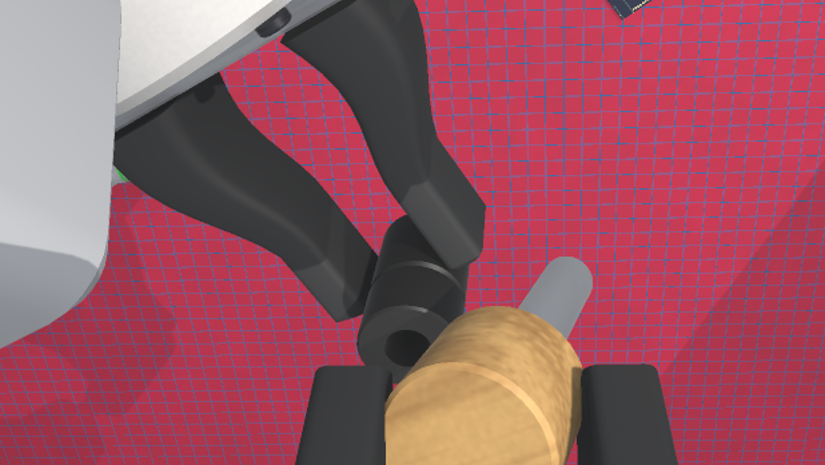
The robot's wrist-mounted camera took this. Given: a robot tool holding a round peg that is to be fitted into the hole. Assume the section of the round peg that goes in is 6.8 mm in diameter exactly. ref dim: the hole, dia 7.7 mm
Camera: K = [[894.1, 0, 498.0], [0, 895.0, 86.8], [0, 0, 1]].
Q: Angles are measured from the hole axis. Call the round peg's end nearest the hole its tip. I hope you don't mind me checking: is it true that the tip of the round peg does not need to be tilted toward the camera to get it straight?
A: No
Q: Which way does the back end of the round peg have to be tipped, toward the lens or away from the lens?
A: Away from the lens
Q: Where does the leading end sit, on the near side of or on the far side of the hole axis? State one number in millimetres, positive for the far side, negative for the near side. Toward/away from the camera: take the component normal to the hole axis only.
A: -25
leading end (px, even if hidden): (569, 278)
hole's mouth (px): (407, 348)
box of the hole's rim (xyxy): [384, 329, 431, 366]
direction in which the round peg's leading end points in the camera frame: [0.28, -0.14, 0.95]
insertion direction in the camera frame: [0.04, -0.43, 0.90]
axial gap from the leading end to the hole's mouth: 12 mm
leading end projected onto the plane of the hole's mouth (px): (566, 229)
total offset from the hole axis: 34 mm
